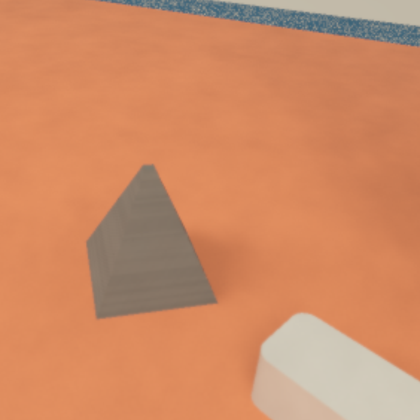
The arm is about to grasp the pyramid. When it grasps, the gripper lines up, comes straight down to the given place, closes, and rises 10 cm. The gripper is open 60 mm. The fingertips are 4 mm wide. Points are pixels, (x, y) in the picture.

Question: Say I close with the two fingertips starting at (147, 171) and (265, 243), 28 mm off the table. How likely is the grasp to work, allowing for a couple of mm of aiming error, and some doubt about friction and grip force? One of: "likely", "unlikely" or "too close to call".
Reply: unlikely
